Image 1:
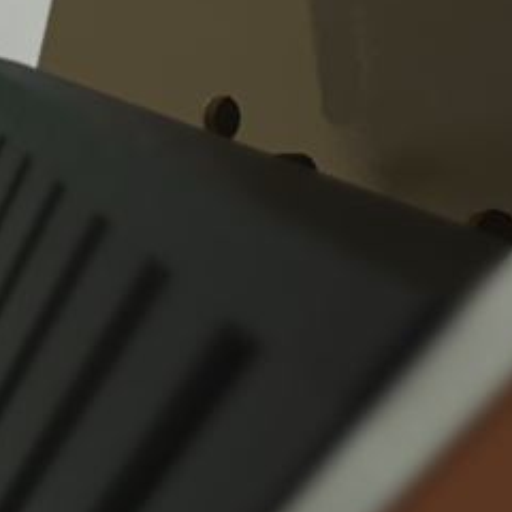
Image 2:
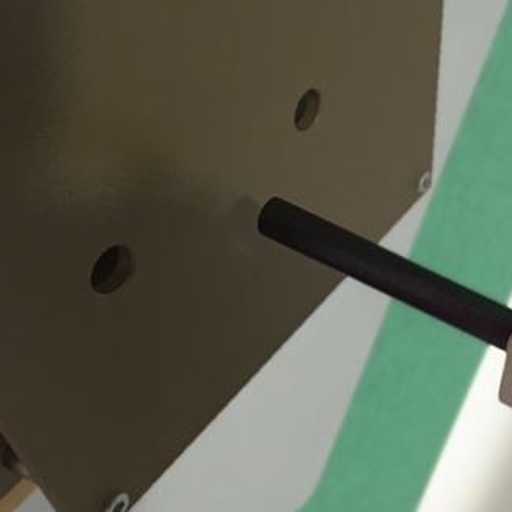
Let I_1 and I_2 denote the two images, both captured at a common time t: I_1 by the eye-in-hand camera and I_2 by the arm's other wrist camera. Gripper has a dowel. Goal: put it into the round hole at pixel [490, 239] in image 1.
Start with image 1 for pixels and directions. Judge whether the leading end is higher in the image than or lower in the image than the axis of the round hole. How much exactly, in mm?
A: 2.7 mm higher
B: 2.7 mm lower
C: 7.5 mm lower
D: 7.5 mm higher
D

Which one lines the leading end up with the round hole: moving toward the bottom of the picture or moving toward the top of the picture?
Down

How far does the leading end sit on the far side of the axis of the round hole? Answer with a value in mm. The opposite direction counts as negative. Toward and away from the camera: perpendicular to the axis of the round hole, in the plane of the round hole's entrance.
15.4
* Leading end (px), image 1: [298, 176]
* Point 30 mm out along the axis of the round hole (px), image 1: [279, 256]
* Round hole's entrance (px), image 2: [113, 270]
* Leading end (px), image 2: [270, 216]
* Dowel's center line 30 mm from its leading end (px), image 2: [483, 318]
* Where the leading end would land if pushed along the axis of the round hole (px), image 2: [214, 189]
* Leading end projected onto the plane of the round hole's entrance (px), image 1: [349, 175]

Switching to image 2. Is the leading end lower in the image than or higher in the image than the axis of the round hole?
Higher
